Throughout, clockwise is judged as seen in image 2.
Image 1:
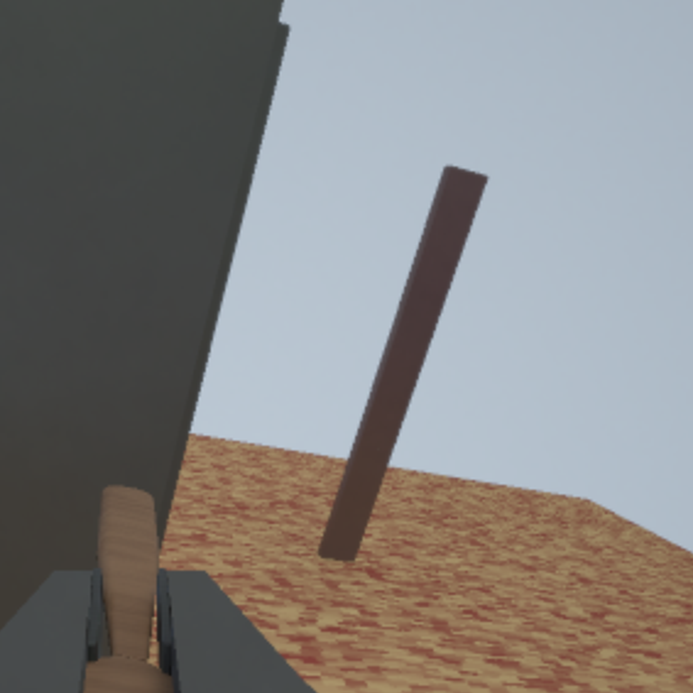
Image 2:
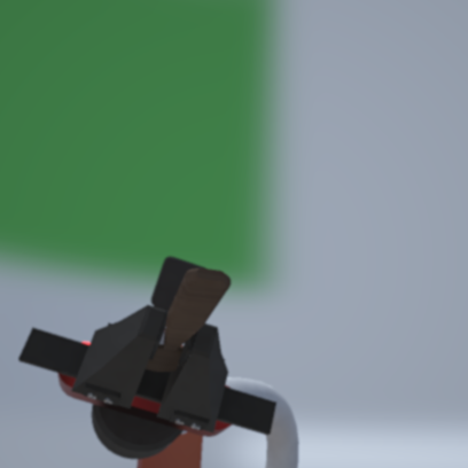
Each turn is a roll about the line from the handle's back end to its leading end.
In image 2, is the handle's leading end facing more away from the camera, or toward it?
toward
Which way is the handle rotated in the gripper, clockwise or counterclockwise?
counterclockwise
